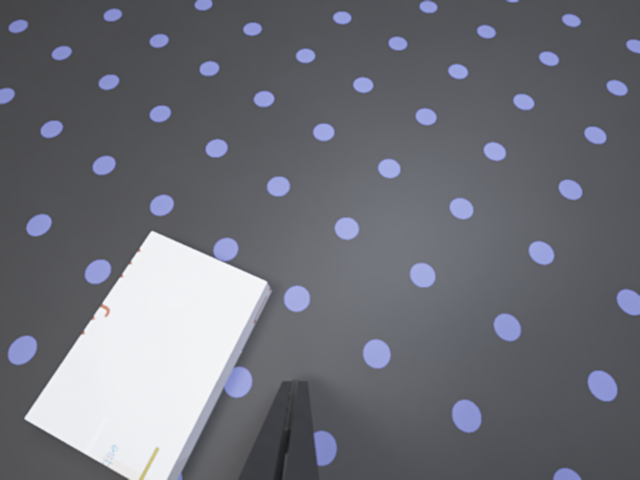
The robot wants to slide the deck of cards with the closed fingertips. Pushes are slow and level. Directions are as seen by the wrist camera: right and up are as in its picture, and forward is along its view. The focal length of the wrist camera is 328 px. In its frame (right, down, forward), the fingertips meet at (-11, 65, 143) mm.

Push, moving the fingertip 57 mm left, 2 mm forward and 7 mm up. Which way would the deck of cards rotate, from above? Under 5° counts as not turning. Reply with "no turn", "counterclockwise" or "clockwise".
clockwise

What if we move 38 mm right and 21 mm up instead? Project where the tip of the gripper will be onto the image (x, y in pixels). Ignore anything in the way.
(381, 341)

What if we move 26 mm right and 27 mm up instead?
(353, 328)
